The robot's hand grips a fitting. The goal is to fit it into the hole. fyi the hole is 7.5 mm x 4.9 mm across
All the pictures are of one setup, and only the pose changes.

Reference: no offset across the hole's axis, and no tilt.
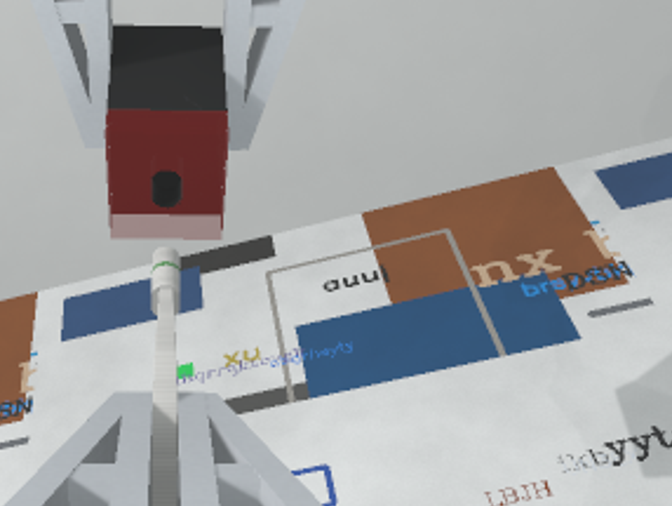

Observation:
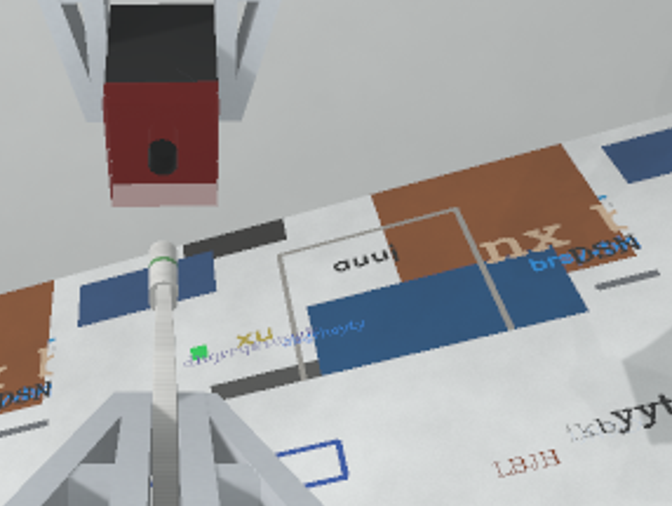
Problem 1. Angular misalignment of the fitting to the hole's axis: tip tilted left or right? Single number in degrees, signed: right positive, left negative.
-1
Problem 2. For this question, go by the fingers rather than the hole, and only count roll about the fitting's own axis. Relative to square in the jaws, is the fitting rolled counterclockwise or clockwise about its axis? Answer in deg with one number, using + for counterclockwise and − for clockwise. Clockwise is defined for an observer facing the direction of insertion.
0
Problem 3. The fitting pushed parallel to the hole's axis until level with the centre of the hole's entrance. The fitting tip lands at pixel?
(164, 140)

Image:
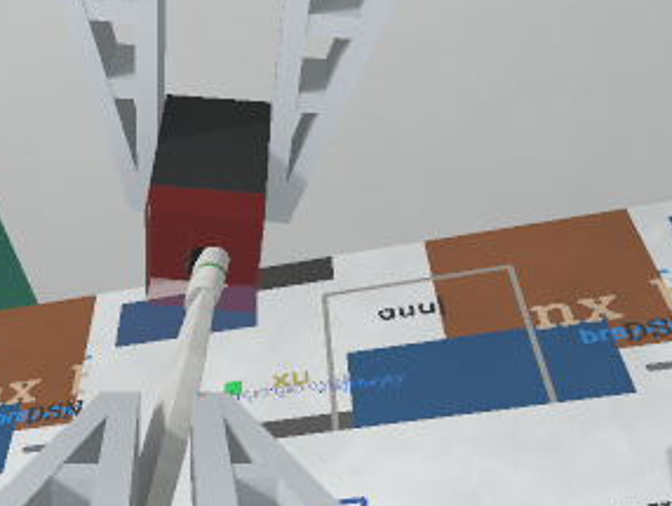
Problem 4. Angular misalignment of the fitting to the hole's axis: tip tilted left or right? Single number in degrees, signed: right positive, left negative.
6
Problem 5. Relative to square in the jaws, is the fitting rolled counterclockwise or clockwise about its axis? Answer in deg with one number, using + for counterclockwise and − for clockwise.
-22
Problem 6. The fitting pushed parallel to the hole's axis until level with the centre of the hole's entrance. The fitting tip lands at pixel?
(217, 210)

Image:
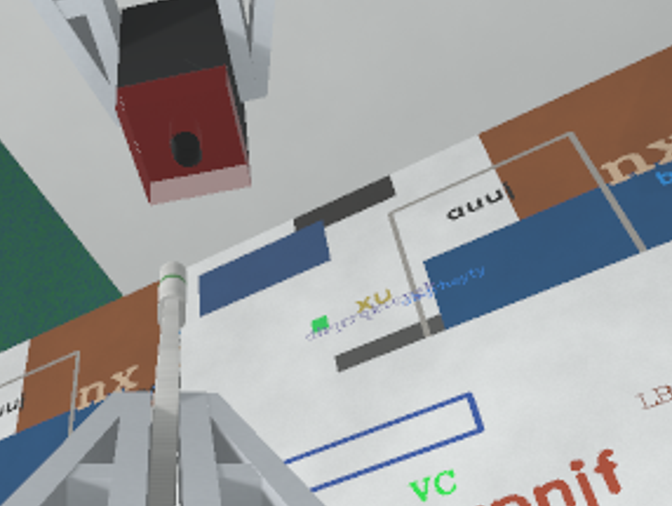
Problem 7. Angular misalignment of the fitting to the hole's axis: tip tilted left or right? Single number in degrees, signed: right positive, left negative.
2
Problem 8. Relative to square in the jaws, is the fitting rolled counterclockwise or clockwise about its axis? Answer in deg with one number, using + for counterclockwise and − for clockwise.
0
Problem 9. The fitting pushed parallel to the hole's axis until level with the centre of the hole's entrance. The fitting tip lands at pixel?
(172, 150)

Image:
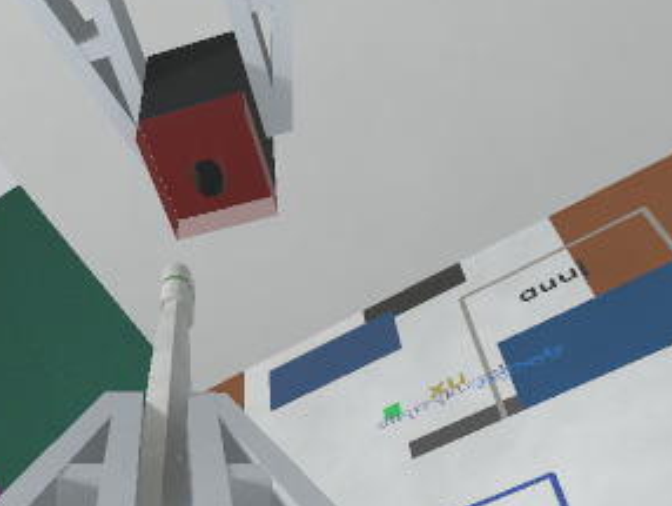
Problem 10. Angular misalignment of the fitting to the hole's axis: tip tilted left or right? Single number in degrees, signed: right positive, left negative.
0
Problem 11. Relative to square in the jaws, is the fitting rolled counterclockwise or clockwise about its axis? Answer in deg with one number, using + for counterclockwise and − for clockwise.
18
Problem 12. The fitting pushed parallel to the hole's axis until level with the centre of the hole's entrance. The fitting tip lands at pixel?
(185, 182)

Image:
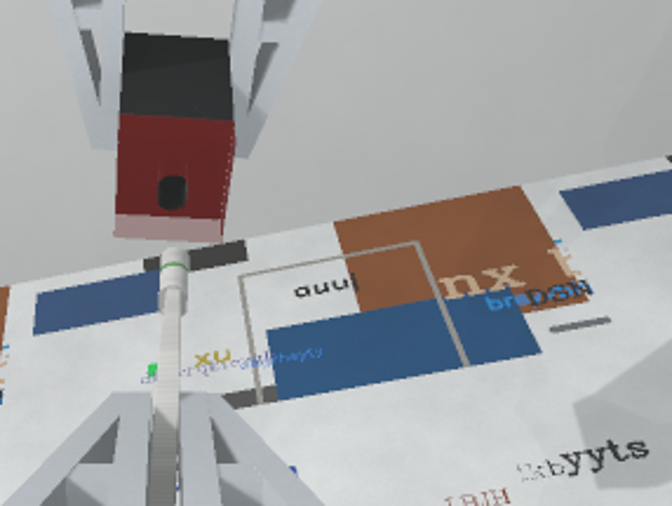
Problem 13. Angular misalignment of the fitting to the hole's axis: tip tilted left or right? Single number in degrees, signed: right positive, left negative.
2
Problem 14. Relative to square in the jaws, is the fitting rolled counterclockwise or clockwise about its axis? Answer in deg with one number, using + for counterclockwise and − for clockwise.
0
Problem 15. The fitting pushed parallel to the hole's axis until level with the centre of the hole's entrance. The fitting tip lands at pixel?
(175, 171)
